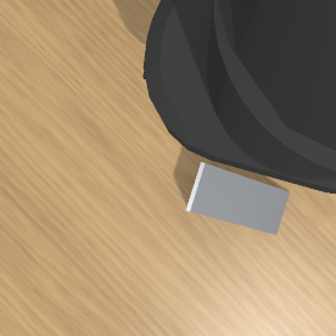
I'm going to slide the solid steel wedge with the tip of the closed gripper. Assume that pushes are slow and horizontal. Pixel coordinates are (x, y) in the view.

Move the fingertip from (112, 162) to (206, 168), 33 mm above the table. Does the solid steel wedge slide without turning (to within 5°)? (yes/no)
no
